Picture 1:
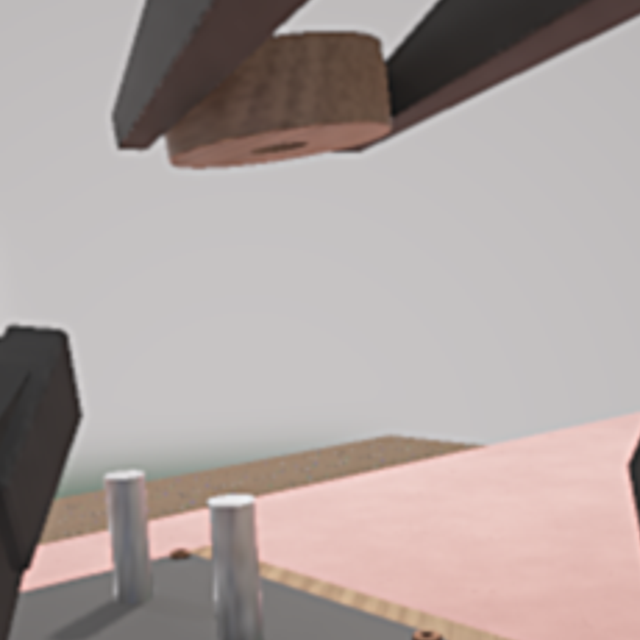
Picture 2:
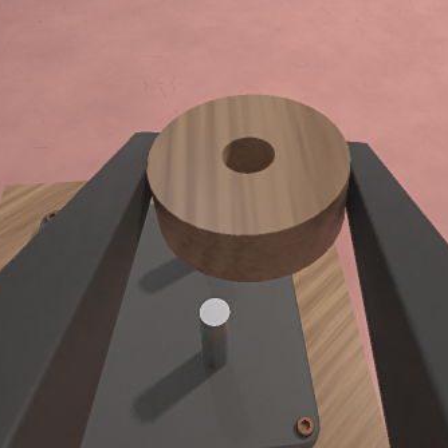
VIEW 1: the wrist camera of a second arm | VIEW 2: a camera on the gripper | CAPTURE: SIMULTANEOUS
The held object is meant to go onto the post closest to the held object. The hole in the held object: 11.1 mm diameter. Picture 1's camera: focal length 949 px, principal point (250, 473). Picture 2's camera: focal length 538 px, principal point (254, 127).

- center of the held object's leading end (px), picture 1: (279, 148)
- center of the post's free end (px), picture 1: (231, 500)
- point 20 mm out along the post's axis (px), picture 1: (224, 404)
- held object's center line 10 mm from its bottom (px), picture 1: (272, 92)
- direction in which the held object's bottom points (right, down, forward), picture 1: [0.14, 0.97, 0.19]
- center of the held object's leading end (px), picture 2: (251, 202)
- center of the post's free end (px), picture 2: (214, 311)
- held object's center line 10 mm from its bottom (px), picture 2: (249, 171)
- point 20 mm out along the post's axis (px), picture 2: (214, 277)
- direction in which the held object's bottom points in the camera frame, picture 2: [0.04, 0.76, 0.65]
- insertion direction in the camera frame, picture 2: [-0.04, 0.74, 0.67]
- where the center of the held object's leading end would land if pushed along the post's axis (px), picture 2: (243, 344)
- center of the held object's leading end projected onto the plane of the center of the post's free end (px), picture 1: (298, 500)

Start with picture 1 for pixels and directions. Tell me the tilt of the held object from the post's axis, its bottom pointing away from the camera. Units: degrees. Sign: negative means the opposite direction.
+0.5

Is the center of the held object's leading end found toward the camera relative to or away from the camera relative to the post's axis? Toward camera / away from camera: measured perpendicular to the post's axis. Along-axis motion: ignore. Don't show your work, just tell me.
toward

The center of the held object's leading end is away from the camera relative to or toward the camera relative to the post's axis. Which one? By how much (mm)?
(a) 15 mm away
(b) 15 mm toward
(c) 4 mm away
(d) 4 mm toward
d

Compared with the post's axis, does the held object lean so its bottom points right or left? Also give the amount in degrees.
right, 4.5°

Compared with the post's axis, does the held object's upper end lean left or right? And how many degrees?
left, 4.5°

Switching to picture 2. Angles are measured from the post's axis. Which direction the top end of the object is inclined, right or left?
It is inclined to the left.

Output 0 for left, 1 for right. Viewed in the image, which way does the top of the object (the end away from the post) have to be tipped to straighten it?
1

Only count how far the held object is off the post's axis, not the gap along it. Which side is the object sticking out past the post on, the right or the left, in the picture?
right
